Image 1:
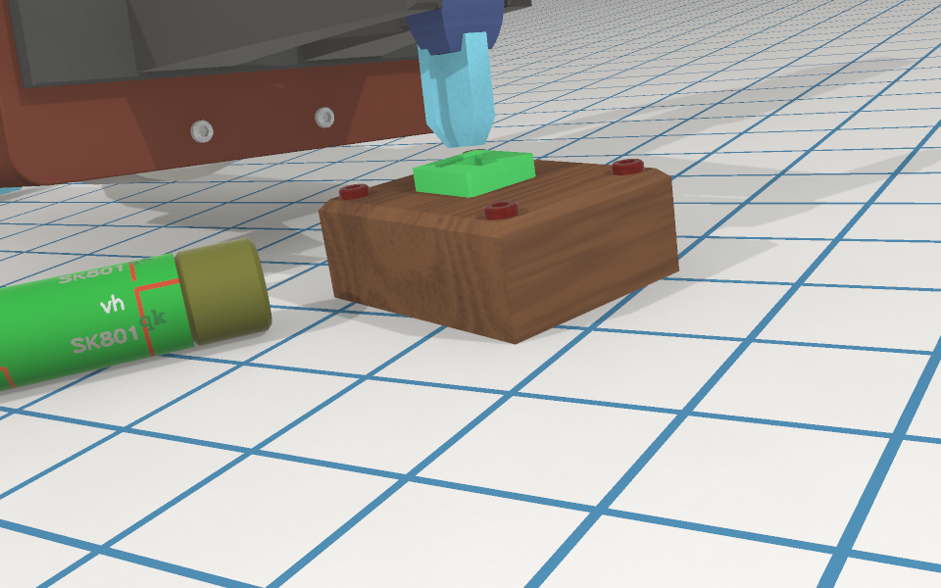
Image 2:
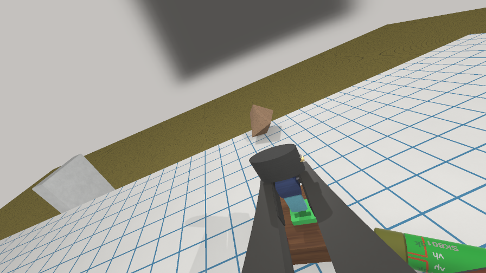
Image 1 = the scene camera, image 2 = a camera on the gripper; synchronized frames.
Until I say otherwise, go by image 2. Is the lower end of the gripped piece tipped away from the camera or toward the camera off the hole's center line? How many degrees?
Away, 4 degrees

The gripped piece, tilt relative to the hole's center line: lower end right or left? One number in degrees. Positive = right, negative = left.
+6

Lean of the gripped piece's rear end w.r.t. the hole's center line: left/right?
Left

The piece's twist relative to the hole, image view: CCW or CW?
CW
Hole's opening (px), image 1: [472, 161]
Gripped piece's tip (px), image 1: [469, 145]
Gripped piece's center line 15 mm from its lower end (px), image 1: [460, 65]
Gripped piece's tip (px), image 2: [300, 207]
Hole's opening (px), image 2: [301, 209]
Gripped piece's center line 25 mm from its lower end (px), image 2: [289, 186]
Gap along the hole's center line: 2.9 mm
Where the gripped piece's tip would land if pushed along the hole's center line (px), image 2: [301, 210]
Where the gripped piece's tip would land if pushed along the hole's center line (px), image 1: [471, 160]
